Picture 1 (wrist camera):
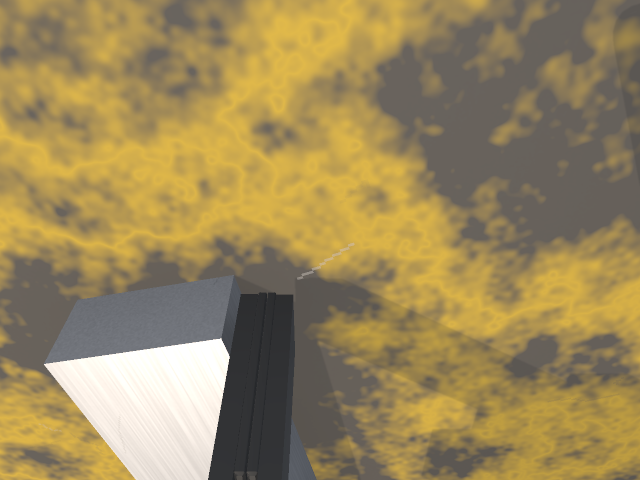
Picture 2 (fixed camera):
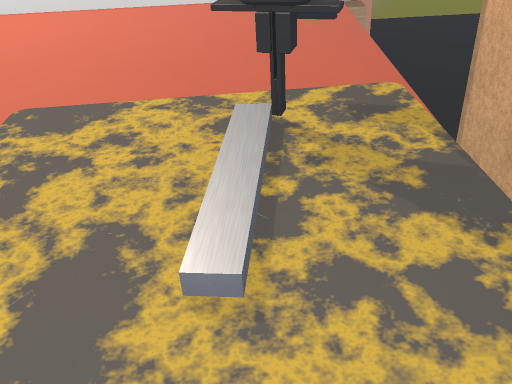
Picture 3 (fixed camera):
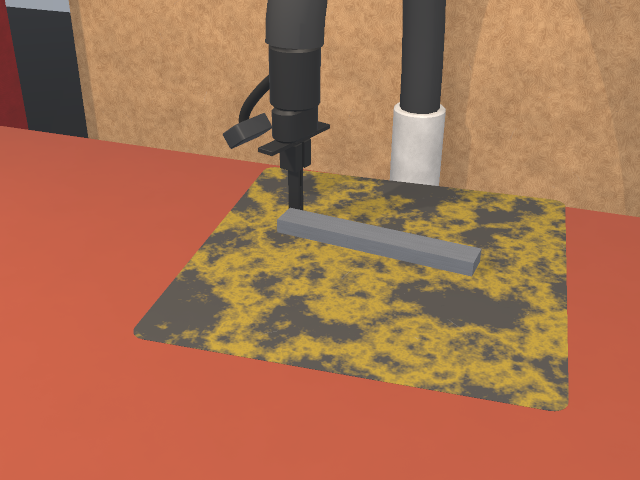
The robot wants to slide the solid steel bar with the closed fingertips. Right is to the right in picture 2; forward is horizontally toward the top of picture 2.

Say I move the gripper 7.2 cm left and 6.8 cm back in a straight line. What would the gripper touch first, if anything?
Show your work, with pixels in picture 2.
Path of the gripper's tip: (278, 112) to (201, 146)
Height above the table: 1.1 cm to 1.1 cm
After 0.1 cm, a finger hits the solid steel bar at (270, 108).
Answer: The solid steel bar
